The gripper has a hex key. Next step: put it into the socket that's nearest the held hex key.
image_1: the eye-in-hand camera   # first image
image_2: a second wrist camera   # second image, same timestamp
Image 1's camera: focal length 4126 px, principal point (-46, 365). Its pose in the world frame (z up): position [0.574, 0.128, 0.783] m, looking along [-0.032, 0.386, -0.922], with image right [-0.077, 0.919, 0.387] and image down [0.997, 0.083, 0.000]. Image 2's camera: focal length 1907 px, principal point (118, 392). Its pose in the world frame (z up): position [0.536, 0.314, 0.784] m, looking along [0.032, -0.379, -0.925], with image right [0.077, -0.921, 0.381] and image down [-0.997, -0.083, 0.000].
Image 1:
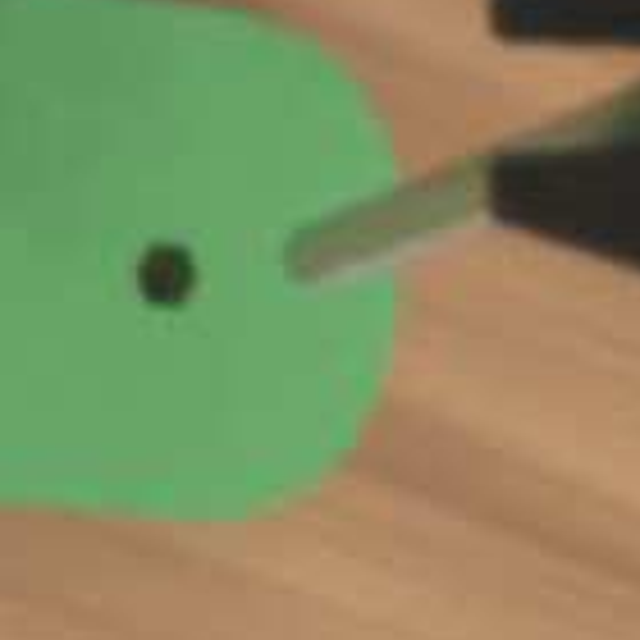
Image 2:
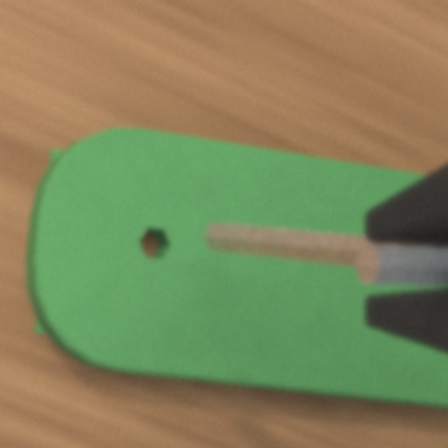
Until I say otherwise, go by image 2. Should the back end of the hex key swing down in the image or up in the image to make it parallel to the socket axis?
up

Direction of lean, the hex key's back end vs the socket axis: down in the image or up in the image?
down

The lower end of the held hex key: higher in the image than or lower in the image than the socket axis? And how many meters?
0.000 m

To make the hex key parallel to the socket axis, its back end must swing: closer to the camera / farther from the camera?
closer

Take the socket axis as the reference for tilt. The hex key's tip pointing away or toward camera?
toward
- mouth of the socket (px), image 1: (166, 275)
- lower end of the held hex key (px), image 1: (309, 259)
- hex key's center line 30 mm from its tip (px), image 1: (553, 159)
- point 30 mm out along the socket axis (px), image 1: (435, 262)
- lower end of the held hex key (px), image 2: (216, 236)
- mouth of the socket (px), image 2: (155, 243)
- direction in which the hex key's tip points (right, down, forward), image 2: [-0.48, -0.12, 0.87]
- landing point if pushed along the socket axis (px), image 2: (154, 247)
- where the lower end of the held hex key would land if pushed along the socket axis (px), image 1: (166, 266)

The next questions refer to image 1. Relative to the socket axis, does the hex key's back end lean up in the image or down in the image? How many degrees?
up, 7.4°

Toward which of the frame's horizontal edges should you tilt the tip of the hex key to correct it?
Toward the top edge
